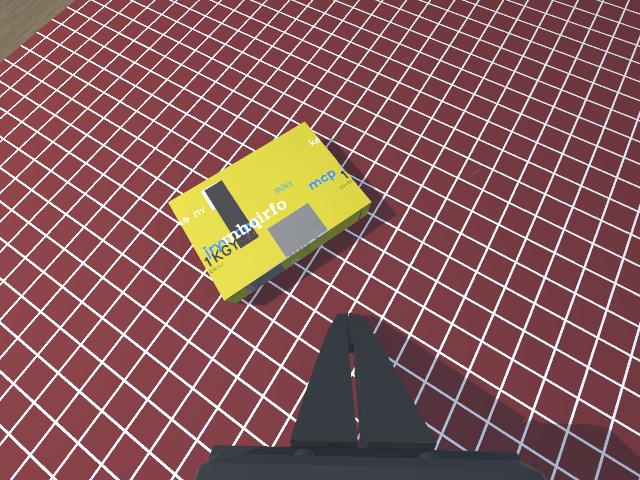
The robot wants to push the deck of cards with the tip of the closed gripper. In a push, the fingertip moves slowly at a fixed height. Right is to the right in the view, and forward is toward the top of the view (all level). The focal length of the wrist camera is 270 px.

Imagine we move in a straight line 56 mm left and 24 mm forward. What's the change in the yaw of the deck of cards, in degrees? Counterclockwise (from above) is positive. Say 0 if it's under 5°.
-14

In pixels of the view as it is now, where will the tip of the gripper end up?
(244, 271)

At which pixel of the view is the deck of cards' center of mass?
(271, 208)
